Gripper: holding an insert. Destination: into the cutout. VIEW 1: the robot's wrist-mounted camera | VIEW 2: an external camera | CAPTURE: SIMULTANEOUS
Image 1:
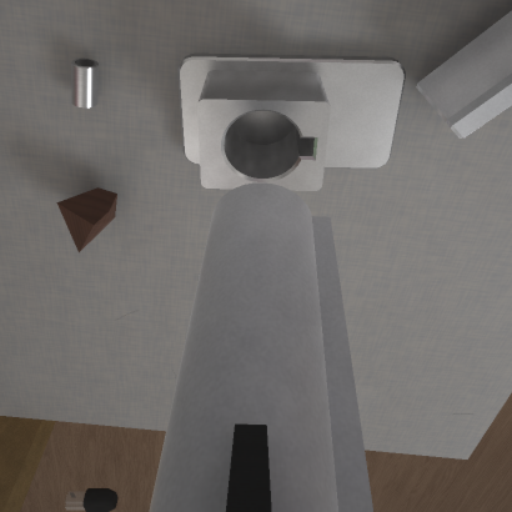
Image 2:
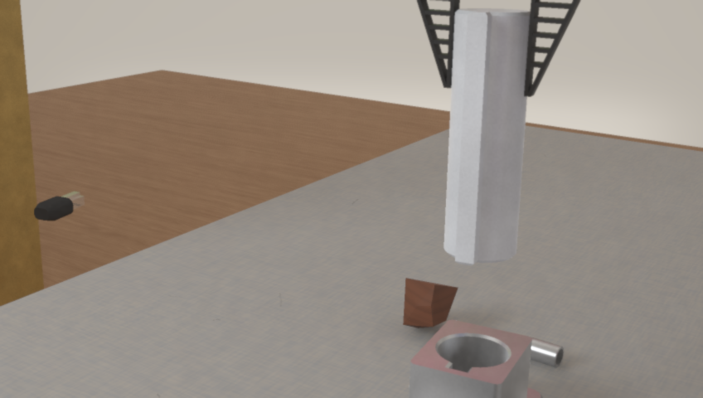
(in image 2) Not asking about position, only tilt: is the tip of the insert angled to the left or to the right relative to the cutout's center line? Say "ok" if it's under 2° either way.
ok
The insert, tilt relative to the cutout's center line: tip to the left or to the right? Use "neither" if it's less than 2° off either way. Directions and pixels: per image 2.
neither
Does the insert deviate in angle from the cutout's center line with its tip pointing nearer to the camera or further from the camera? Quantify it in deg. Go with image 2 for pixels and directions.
2.5° nearer
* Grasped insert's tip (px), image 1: (262, 221)
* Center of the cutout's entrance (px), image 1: (262, 147)
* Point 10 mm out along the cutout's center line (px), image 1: (262, 162)
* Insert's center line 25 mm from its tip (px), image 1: (257, 293)
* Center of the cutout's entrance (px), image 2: (473, 349)
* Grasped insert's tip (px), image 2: (479, 252)
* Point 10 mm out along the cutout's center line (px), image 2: (474, 326)
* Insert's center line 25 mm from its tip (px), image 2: (483, 189)
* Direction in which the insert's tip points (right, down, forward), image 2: [-0.02, 0.97, 0.26]
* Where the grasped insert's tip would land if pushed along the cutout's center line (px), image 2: (472, 349)
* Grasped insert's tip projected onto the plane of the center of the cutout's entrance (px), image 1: (262, 147)
